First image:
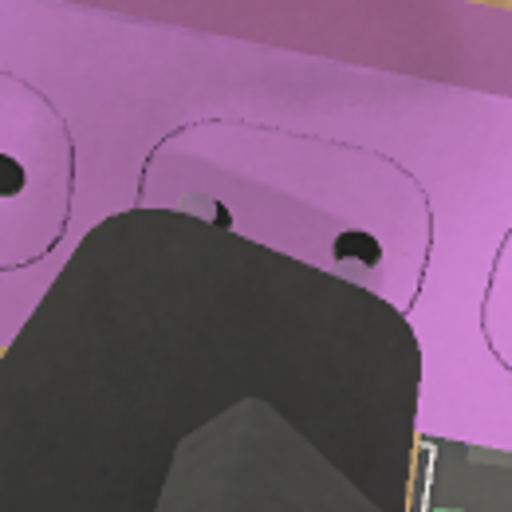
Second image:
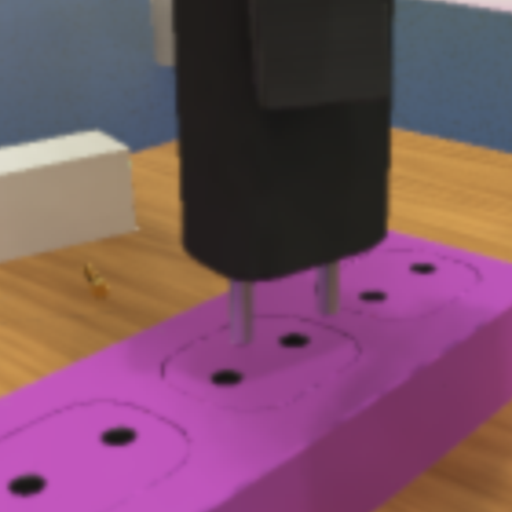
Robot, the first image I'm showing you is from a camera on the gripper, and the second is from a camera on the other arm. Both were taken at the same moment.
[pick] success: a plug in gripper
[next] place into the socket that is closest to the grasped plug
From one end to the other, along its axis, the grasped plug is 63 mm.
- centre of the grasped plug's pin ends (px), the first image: (276,238)
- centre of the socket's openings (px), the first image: (282,235)
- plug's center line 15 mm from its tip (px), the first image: (241,330)
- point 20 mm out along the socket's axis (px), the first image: (239,356)
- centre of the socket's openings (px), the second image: (261,358)
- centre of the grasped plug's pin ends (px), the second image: (285,326)
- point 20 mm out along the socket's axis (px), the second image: (258,259)
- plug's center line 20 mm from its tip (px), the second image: (286,221)
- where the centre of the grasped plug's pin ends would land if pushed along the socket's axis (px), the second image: (286,369)
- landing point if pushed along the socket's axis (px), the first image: (292,192)
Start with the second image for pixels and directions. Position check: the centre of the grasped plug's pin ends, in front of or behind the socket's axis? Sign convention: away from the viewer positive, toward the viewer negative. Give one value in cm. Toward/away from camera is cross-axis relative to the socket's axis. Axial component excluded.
-0.4
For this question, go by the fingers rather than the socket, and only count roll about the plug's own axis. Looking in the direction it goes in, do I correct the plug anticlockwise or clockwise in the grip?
clockwise
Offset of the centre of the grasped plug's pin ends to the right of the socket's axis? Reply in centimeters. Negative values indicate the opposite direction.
0.5
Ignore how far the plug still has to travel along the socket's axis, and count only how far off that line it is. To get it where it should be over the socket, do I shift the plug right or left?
left
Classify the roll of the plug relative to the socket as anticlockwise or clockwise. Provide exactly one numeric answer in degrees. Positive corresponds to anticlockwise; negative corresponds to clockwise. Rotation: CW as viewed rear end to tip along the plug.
-12.8
